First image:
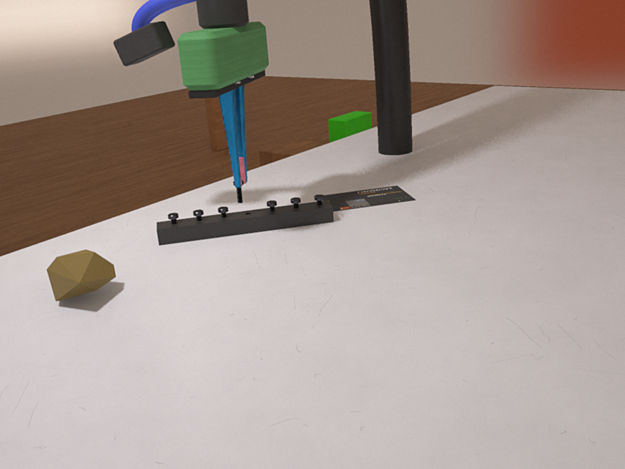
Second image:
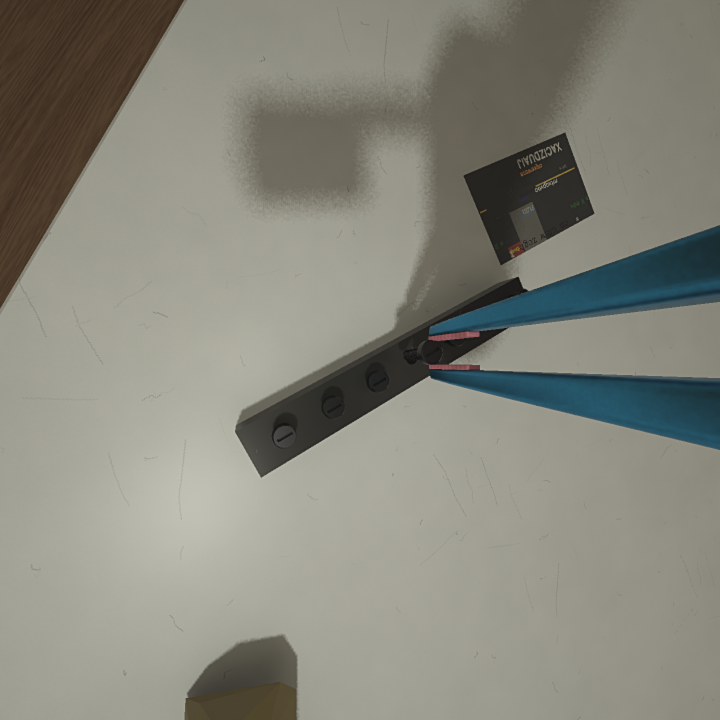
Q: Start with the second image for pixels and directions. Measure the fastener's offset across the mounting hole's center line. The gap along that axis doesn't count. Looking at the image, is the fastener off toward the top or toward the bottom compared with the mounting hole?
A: It's off toward the top of the image.
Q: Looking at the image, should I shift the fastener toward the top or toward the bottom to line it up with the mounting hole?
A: Shift it toward the bottom of the image.
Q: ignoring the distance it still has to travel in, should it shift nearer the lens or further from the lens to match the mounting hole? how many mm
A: further from the lens, 7.2 mm
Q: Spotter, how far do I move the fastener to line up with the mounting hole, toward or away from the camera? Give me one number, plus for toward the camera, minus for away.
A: -7.2 mm
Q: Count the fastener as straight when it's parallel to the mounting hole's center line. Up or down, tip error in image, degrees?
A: Down 2°
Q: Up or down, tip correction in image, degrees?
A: Up 2°
